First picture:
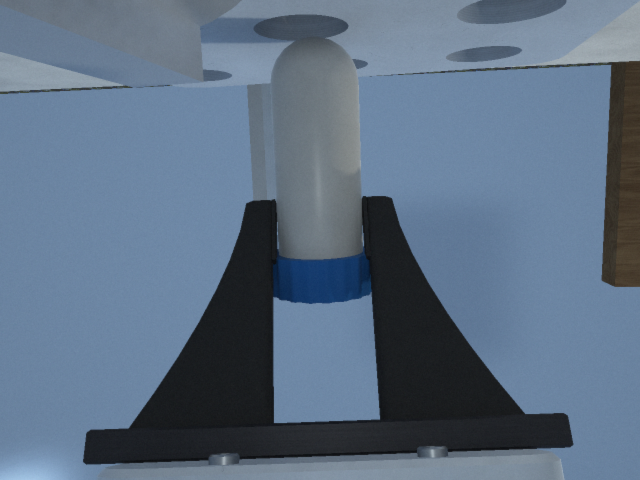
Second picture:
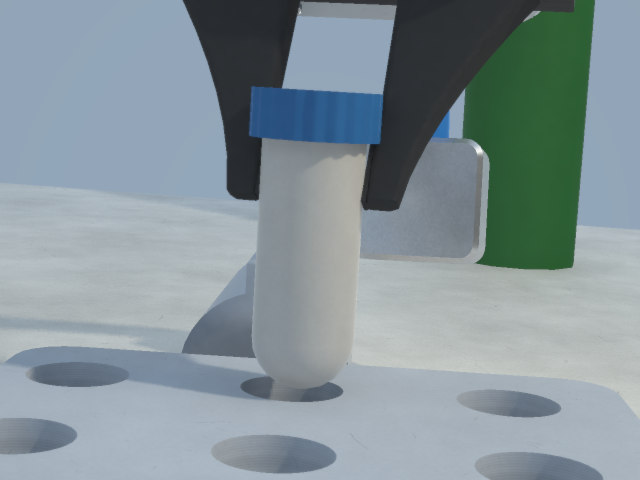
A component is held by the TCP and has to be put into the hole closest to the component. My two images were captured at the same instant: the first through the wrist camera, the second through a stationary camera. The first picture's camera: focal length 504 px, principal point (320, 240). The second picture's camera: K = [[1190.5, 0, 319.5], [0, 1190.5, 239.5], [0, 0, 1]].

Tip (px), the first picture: (312, 38)
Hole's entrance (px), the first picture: (301, 28)
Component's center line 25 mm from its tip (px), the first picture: (317, 153)
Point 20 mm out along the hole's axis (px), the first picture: (304, 124)
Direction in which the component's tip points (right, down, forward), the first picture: [-0.04, -0.99, -0.14]
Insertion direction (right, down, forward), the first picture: [-0.04, -0.99, -0.14]
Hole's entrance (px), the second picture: (291, 388)
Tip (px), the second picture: (299, 386)
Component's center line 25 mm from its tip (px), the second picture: (307, 258)
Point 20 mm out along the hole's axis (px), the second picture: (297, 287)
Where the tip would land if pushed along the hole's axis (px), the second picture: (299, 393)
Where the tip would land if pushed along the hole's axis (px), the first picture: (312, 32)

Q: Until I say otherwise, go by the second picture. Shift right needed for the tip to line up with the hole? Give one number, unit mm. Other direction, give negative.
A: -1.6

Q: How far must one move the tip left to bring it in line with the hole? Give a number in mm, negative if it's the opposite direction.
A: 1.6

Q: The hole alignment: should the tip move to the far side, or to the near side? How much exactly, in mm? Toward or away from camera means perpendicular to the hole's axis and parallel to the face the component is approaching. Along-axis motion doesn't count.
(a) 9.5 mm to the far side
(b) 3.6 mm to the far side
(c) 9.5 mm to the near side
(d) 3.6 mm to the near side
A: b

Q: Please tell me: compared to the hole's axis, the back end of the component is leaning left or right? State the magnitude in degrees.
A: 0°

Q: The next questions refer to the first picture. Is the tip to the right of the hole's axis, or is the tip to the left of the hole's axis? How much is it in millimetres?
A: 2.4 mm right

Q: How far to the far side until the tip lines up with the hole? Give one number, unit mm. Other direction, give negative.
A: -3.1

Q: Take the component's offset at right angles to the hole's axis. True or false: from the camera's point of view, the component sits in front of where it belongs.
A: False
